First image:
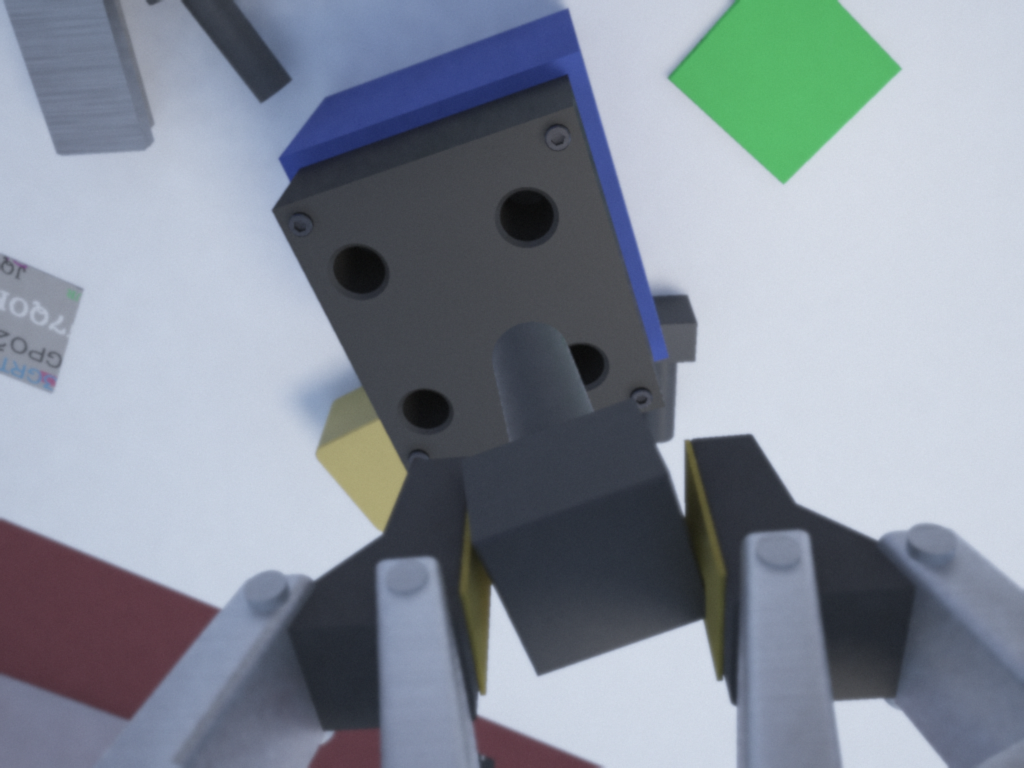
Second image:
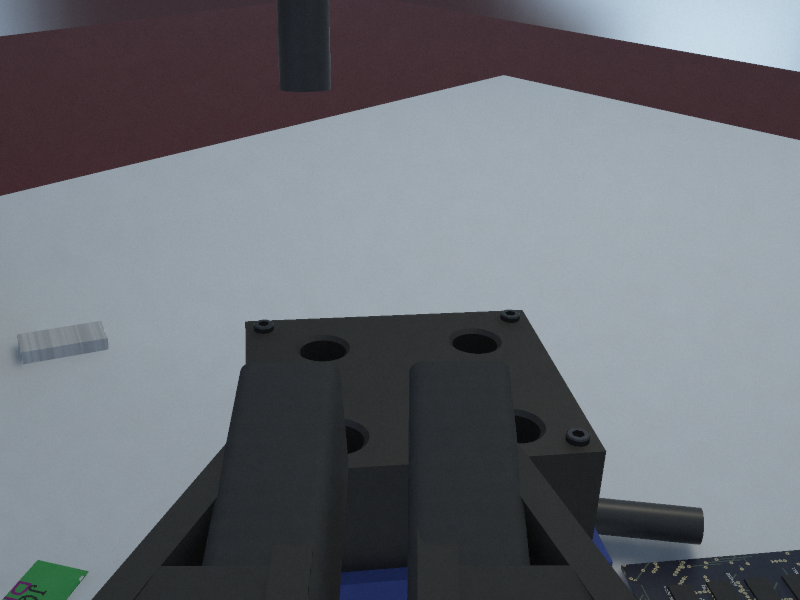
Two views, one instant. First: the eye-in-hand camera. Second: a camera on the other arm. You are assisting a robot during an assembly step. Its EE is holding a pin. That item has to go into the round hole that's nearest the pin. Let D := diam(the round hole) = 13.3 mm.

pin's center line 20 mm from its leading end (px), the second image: (303, 7)
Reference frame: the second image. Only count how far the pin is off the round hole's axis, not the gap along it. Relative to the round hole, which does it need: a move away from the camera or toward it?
toward
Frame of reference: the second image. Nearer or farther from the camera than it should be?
farther
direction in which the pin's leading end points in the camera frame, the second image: [0.00, 0.95, 0.31]
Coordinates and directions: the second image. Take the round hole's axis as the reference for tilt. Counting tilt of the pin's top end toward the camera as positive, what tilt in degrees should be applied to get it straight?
8°
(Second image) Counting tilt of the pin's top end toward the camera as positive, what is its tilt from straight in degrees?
-8°
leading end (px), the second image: (305, 89)
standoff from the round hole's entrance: 74.5 mm
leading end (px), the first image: (530, 356)
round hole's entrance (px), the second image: (322, 347)
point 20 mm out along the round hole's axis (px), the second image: (322, 285)
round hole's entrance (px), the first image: (526, 218)
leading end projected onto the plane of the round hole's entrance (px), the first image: (529, 200)
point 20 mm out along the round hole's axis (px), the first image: (526, 251)
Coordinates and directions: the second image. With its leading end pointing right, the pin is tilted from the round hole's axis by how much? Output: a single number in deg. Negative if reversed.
1
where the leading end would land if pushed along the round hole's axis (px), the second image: (308, 345)
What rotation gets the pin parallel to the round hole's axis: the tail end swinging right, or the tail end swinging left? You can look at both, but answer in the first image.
left
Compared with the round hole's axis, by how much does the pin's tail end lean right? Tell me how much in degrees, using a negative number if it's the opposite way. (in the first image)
8
